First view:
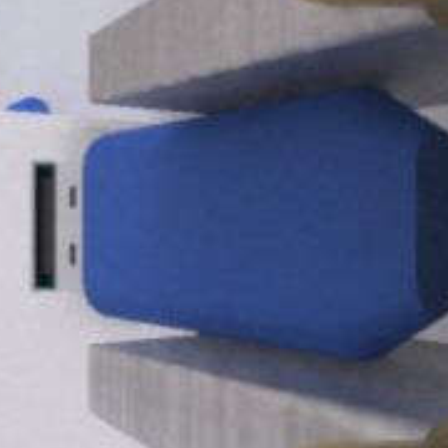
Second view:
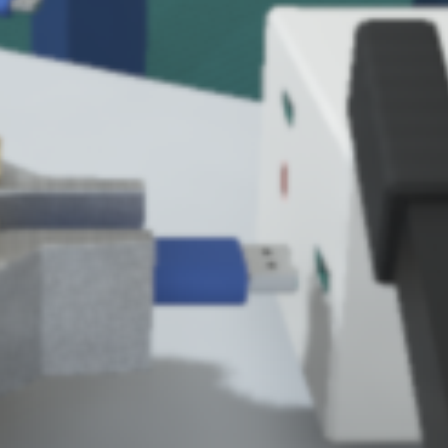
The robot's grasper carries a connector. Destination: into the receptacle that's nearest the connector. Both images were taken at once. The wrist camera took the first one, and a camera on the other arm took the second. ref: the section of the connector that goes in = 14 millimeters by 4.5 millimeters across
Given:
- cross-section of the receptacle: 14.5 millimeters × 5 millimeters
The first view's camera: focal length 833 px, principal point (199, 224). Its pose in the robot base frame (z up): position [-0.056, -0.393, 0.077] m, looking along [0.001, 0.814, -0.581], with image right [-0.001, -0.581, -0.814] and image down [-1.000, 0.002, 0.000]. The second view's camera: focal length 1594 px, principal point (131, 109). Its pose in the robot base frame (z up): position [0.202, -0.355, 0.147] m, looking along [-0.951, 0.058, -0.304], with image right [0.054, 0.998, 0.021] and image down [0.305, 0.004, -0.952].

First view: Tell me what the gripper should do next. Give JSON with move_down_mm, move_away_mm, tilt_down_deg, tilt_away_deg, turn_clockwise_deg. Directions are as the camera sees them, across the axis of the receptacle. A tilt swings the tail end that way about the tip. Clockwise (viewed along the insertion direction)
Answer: {"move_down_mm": 0.0, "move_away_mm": 0.2, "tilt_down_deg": 0, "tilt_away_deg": 0, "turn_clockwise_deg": 0}
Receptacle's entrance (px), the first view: (54, 226)
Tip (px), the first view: (73, 225)
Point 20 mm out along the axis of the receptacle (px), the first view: (144, 226)
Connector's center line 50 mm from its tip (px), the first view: (438, 222)
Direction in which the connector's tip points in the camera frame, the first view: [-0.58, 0.01, 0.81]
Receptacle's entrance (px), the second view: (322, 271)
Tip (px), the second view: (292, 270)
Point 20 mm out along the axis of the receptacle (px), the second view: (210, 271)
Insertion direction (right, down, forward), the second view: [1.00, 0.00, 0.06]
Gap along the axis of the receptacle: 5.3 mm
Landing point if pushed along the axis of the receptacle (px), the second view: (322, 270)
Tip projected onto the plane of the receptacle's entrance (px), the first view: (52, 225)

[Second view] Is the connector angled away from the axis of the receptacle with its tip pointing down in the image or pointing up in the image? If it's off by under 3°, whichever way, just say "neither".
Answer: neither
